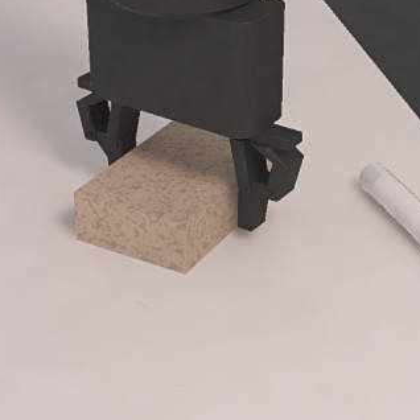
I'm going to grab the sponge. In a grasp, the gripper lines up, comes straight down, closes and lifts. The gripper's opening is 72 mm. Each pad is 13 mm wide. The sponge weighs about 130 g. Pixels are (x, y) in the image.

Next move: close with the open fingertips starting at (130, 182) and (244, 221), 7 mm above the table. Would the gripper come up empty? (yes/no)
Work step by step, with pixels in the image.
Way in: clear.
The fingers overlap it by 21 mm from their tips.
Width at the pads: 64 mm
Once gripped, the pads press on it about 5° from head-on.
Weight: about 130 g
Center of mass: (181, 190), 2 mm horizontally from the middle of where it's gripped
The pads can hold that.
Answer: no
